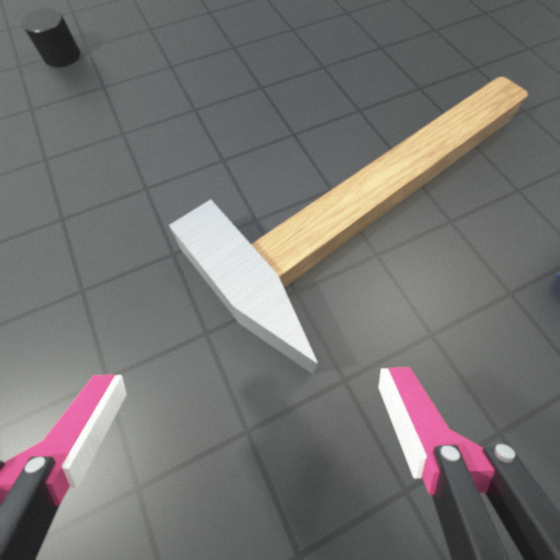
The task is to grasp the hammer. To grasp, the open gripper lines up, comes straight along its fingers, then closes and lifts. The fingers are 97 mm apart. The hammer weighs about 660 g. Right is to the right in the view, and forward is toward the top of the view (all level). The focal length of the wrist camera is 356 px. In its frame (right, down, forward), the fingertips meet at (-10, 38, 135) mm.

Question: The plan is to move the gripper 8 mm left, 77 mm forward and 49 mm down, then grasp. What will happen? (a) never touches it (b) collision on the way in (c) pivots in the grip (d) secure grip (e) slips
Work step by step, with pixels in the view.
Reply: Open fingertips: (168, 263) and (330, 259)
Their height above the table: 14 mm
Way in: clear.
The fingers overlap it by 29 mm from their tips.
Width at the pads: 59 mm
Once gripped, the pads press on it about 25° from head-on.
Weight: about 660 g
Center of mass: (261, 262)
That's more twist than the pads can resist.
Answer: c

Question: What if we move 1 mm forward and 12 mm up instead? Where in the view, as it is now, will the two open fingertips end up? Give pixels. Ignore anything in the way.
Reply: (111, 375) and (388, 368)

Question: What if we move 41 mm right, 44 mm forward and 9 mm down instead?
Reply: (240, 287) and (452, 282)

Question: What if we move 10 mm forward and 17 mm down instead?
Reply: (144, 366) and (367, 360)
